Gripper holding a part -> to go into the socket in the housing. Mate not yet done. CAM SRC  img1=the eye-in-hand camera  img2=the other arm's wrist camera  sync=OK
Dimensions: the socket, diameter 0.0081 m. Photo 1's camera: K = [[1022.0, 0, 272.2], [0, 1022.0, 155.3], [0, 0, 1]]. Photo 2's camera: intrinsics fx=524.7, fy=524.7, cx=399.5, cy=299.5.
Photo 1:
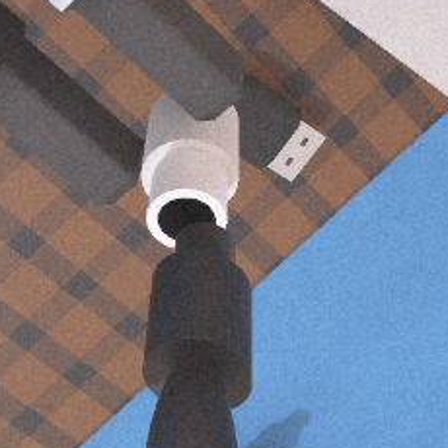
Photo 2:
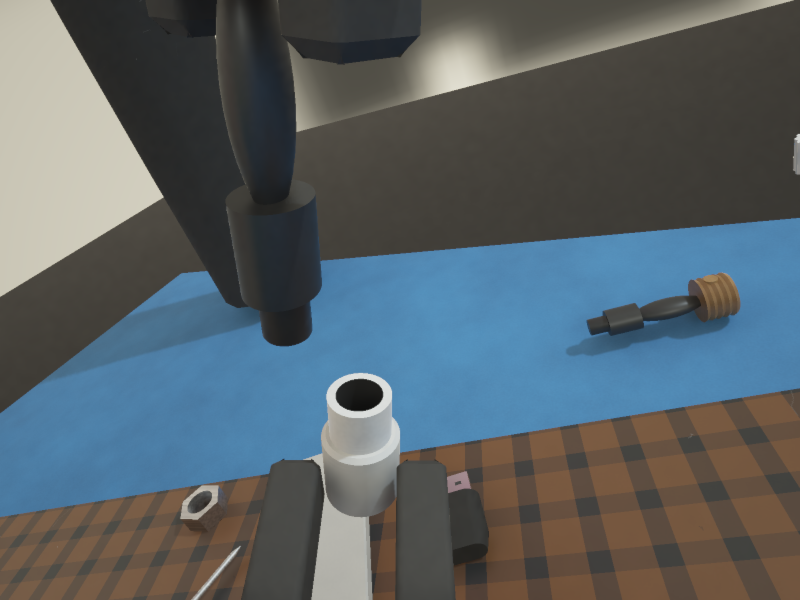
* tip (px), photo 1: (204, 243)
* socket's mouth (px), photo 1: (186, 220)
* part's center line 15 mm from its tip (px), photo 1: (200, 337)
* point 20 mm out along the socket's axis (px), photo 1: (178, 326)
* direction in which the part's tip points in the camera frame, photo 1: [-0.02, -0.60, 0.80]
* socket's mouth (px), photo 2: (359, 394)
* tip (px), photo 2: (287, 332)
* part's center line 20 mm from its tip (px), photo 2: (272, 200)
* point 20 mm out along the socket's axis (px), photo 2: (356, 293)
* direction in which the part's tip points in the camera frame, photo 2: [-0.02, 0.85, 0.53]
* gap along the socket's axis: 16.3 mm
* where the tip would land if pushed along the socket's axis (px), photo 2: (297, 414)
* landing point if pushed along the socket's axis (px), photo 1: (209, 161)
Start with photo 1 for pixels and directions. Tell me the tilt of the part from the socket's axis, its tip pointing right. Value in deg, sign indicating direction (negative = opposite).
0
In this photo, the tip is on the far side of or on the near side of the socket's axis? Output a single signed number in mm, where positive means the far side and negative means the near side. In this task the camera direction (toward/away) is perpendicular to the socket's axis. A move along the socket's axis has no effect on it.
-10.4
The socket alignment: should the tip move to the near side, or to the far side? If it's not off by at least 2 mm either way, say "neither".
far side
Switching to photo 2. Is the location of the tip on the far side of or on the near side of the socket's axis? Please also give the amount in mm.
near side, 3.3 mm
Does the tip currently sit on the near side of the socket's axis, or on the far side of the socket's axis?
near side
